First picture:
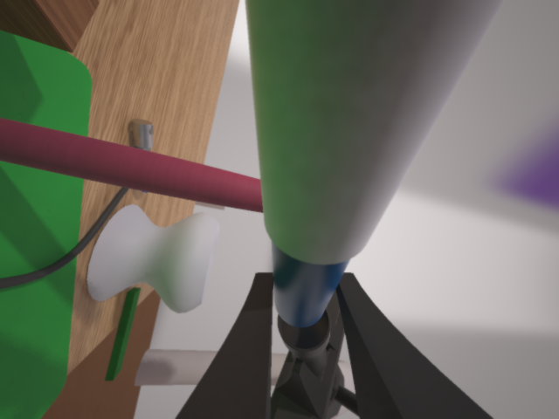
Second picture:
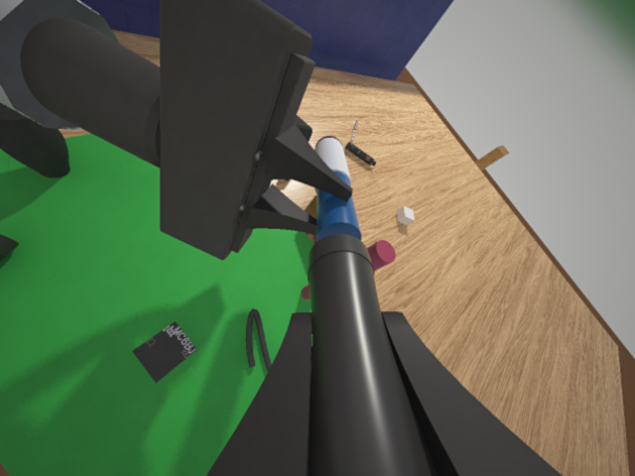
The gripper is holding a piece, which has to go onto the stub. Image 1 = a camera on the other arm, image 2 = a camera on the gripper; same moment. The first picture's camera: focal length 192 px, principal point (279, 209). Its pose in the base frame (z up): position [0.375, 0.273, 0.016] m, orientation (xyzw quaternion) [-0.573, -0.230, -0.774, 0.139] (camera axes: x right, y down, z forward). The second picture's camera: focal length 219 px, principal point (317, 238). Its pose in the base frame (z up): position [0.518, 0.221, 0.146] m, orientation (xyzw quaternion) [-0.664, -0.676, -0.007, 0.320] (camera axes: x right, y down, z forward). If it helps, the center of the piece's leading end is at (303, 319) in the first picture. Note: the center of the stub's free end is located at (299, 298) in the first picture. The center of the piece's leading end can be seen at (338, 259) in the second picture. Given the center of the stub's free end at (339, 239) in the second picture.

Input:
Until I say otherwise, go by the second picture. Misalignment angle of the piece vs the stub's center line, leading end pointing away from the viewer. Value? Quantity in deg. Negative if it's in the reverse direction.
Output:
+9

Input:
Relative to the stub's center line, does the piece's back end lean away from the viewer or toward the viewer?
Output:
toward

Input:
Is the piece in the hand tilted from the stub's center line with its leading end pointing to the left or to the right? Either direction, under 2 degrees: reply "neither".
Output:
neither

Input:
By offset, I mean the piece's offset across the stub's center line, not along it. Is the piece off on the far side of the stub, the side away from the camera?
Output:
No

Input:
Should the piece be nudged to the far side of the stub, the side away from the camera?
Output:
Yes
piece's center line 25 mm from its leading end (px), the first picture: (306, 334)
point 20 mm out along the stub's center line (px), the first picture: (296, 312)
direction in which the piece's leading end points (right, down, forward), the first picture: [-0.14, -0.74, -0.65]
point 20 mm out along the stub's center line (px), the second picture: (342, 267)
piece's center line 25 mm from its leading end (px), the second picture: (344, 300)
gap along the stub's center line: 18.4 mm
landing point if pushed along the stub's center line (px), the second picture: (335, 233)
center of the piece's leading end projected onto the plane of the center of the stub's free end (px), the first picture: (306, 307)

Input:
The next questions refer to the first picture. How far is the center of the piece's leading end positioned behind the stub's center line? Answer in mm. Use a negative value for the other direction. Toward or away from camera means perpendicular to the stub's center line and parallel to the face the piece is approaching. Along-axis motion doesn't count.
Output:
-2.8
